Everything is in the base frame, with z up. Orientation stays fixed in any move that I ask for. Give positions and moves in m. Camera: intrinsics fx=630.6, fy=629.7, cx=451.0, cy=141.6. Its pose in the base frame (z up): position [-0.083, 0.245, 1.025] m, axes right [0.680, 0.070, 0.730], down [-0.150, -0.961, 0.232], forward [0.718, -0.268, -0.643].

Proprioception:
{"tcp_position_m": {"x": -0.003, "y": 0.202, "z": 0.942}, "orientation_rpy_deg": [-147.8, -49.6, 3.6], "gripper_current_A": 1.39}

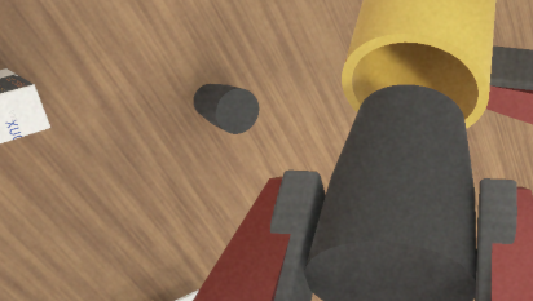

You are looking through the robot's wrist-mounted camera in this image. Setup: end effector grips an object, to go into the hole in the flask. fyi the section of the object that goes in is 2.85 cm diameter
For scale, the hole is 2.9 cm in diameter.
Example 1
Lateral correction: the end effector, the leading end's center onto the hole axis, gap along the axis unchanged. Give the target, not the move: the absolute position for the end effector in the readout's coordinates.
{"x": -0.003, "y": 0.200, "z": 0.941}
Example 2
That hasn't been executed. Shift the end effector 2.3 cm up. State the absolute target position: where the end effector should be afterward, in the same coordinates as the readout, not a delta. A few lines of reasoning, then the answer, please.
Now at {"x": -0.003, "y": 0.202, "z": 0.942}
Move by {"x": 0.000, "y": 0.000, "z": 0.023}
x: -0.003 + 0.000 = -0.003
y: 0.202 + 0.000 = 0.202
z: 0.942 + 0.023 = 0.965
=> {"x": -0.003, "y": 0.202, "z": 0.965}
